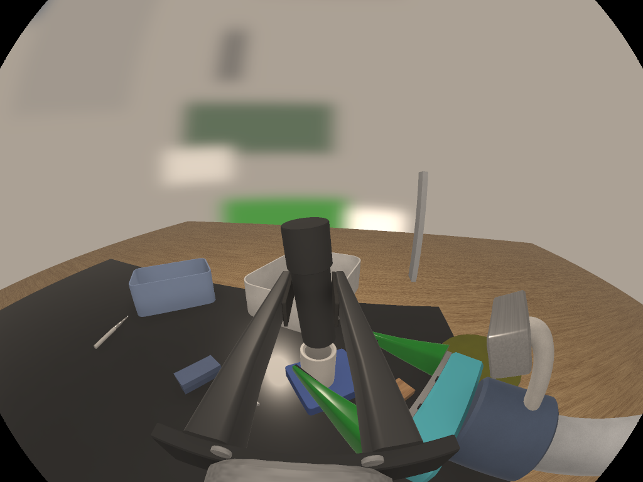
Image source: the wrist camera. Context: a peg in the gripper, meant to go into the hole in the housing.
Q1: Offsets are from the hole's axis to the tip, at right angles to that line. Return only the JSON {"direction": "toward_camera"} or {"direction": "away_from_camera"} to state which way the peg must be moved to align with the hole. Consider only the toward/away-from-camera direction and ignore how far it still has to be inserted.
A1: {"direction": "away_from_camera"}
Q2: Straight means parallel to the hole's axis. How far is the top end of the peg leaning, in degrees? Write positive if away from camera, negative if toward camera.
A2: -4°
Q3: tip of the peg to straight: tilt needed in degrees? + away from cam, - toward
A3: -4°
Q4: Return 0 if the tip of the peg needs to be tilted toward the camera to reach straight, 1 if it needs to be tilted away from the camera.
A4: 0
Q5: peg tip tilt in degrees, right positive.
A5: 7
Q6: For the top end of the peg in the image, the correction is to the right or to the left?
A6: right
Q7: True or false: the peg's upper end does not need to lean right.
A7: false
